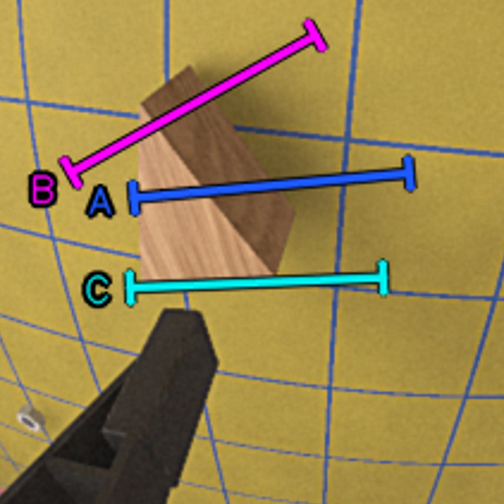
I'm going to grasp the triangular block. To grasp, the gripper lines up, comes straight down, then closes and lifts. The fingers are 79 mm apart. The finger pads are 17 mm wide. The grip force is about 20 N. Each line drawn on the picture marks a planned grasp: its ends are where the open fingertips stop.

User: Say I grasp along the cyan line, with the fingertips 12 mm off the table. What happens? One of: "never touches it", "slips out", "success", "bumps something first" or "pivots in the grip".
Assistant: never touches it
